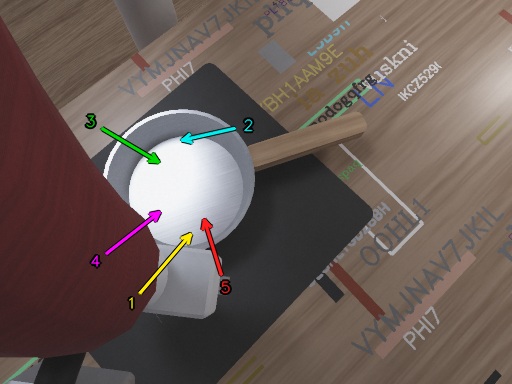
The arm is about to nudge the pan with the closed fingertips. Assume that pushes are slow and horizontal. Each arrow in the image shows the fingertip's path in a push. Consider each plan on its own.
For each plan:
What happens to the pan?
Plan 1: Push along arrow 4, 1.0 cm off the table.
It slides along with almost no turn.
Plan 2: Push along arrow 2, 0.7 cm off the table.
It slides, and turns counterclockwise by about 25° (seen from above).
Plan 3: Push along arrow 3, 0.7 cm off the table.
It slides along with almost no turn.
